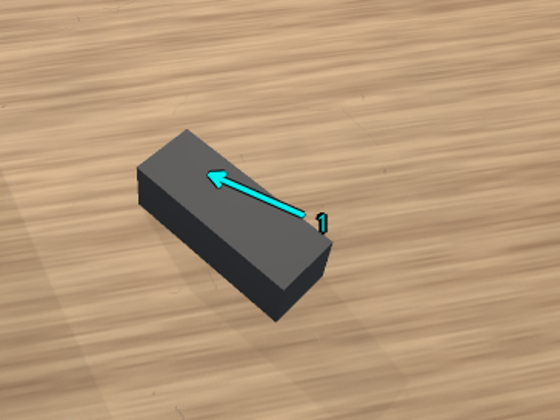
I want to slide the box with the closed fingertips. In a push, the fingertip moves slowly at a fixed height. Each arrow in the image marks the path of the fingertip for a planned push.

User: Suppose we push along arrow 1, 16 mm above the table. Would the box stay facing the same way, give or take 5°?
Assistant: No
